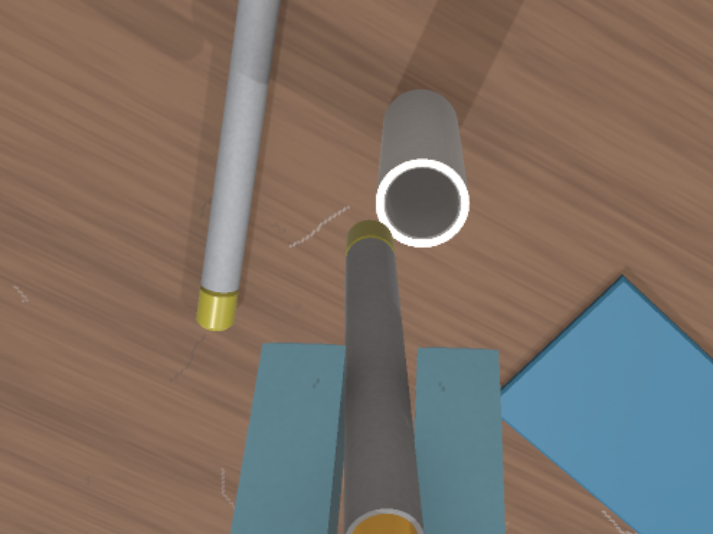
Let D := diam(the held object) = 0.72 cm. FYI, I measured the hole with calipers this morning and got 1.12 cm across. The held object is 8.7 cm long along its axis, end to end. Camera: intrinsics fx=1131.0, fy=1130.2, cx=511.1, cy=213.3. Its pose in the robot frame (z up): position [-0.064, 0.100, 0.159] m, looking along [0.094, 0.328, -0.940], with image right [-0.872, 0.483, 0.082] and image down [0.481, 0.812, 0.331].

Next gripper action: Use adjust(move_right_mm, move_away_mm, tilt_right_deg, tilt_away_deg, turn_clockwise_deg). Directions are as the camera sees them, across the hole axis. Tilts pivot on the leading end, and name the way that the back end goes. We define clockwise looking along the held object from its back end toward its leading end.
adjust(7.8, -6.1, -3, 0, 0)
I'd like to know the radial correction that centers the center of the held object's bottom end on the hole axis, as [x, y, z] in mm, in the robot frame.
[-9.9, -0.8, 0.0]
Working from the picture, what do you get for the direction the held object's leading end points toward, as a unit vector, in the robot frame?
[0.05, -0.03, -1.00]
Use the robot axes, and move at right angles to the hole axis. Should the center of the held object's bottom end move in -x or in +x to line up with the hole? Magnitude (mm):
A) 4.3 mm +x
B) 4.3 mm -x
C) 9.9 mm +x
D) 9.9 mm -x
D
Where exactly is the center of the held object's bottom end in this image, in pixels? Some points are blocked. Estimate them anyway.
[369, 239]
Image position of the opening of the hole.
[422, 203]
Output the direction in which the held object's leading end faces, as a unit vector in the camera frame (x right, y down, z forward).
[-0.13, -0.33, 0.93]
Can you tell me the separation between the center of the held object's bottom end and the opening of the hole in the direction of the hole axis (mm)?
0.3 mm
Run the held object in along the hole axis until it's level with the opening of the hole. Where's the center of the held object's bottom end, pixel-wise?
[369, 239]
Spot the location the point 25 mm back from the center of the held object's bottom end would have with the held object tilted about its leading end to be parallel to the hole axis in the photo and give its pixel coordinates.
[362, 306]
